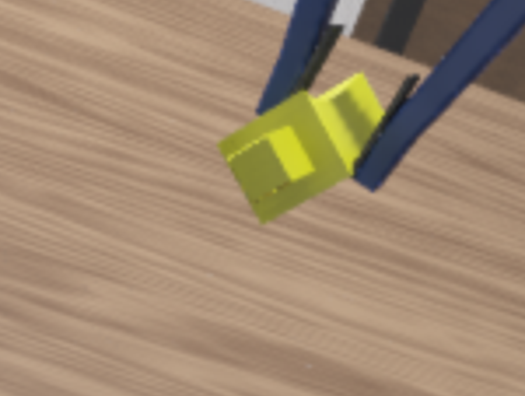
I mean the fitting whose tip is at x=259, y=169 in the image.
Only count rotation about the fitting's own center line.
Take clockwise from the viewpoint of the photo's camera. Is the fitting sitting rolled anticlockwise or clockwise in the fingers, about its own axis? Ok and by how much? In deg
Clockwise, 29°

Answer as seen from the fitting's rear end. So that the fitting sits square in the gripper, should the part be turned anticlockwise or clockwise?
Clockwise
